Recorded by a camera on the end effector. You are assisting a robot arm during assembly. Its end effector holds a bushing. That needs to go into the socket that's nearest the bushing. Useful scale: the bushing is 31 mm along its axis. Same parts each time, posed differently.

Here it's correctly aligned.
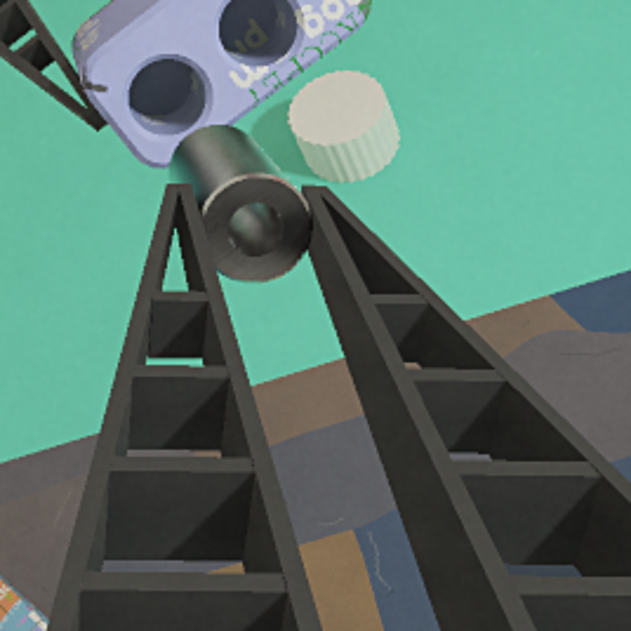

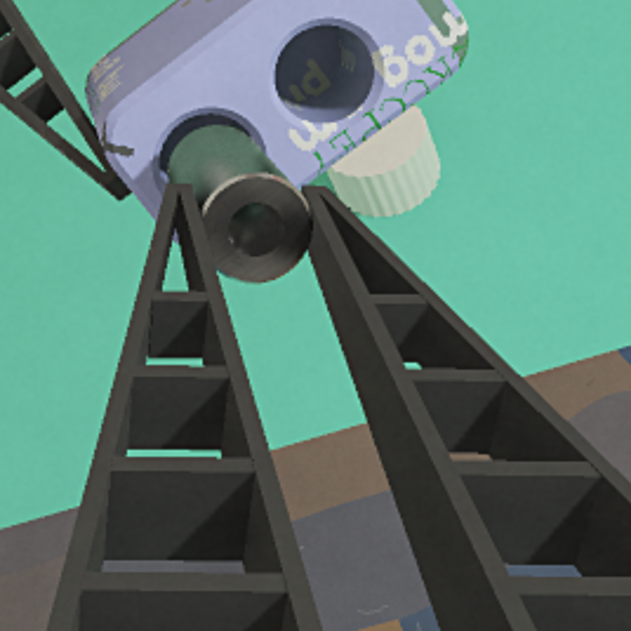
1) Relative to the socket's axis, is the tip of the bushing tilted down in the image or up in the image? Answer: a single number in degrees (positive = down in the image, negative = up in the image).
0
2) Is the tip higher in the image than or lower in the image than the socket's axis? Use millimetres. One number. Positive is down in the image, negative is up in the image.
0
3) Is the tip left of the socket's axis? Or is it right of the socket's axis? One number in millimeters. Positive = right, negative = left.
0
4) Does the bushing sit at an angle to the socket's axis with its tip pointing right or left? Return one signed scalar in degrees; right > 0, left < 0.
0
